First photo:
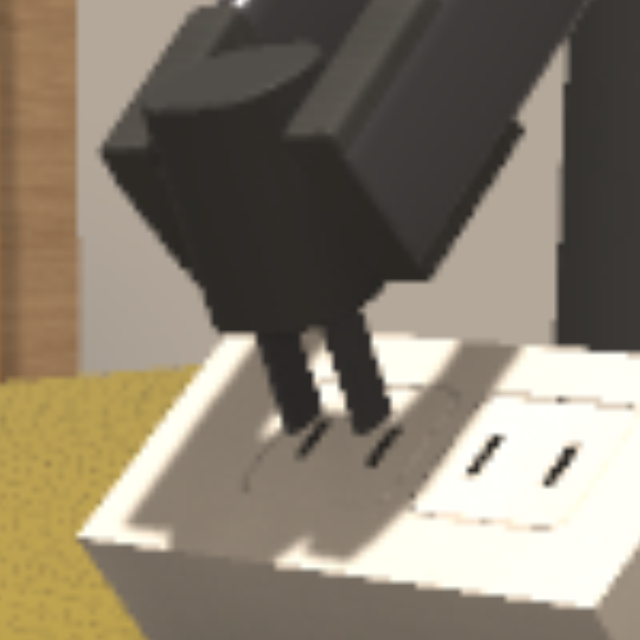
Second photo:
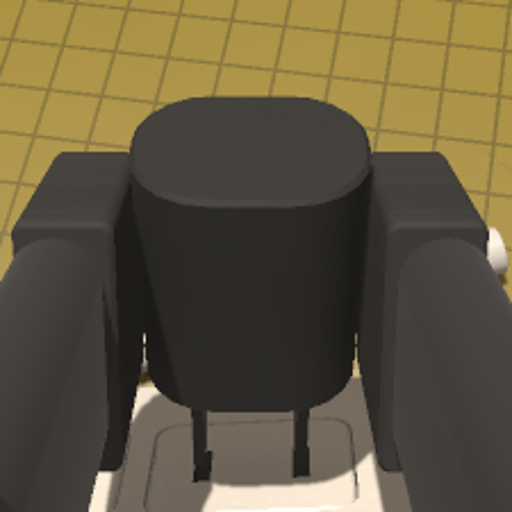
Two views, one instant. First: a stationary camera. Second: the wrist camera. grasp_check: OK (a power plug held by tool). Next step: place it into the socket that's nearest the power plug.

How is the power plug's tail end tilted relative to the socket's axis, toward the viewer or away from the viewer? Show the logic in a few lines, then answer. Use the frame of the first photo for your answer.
If it were straight, the power plug would be seen about 56° from end-on
It's seen about 71° from end-on
Its tail end leans 71 - 56 = 15° away from the viewer, so its tip points toward the viewer
Final answer: away
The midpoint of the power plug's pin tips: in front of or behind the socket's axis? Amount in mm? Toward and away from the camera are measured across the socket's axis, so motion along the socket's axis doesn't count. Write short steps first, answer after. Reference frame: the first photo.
The first photo: tip at (340, 426), socket at (348, 442)
The second photo: tip at (250, 447), socket at (251, 464)
Let g be the gap along the axis, d the offset away from the first photo's camera, and s the offset to the right in the first photo
s ≈ 0.2 mm
In the first photo it looks 2.3 mm out along the axis: 0.83 g + 0.56 d = 2.3
In the second photo it looks 2.1 mm out along the axis: 0.84 g - 0.34 d - 0.42 s = 2.1
Solving: g = 2.7 mm, d = 0.2 mm
Final answer: 0.2 mm behind
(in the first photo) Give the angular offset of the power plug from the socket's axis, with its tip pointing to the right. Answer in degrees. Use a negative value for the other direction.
-12
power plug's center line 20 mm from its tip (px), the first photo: (295, 284)
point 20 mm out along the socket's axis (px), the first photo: (281, 331)
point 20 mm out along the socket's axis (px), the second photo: (240, 326)
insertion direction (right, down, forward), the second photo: [0.07, 0.92, 0.39]
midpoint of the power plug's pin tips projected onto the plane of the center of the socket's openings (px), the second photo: (251, 465)
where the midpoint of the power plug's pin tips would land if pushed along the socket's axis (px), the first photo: (349, 440)
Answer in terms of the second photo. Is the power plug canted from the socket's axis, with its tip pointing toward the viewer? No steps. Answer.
no
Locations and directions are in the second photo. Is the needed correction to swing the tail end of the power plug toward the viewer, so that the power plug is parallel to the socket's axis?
no
